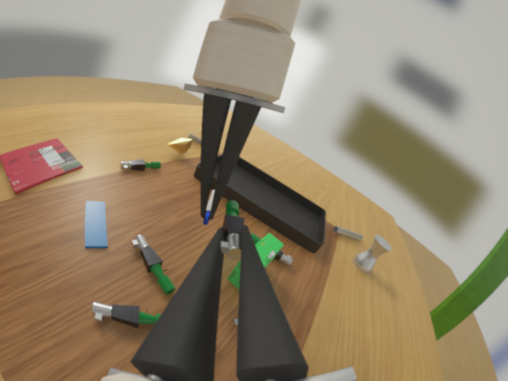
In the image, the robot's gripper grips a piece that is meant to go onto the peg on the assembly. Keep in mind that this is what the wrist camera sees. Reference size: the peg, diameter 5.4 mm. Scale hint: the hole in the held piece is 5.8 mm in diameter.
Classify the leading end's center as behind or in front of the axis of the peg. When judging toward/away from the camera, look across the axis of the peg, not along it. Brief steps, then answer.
Leading end at (232, 205), peg at (205, 222)
Gap along the axis ≈ 1.0 mm
Pushed straight on, it lands at (232, 205)
Its miss has a component of 23.0 px toward the viewer
Scale that way ≈ 0.9 px/mm
Offset = 23.0 / 0.9 = 25.6 mm
Answer: in front
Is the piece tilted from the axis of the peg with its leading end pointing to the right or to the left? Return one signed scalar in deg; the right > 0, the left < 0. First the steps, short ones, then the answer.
Leading end at (232, 205)
50 mm back along its center line: (234, 237)
If it were straight, that would be at (228, 236)
The difference has a component of 5.8 px to the right
At about 1.37 px/mm, that's 5.8 / 1.37 = 4.2 mm
Its rear end leans asin(4.2 / 50) = 5° that way, so its leading end points to the left
Answer: -5
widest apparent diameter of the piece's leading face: 13 px
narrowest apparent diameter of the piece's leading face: 11 px
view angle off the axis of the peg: 32 deg
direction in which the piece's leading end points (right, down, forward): [-0.13, -0.38, 0.92]
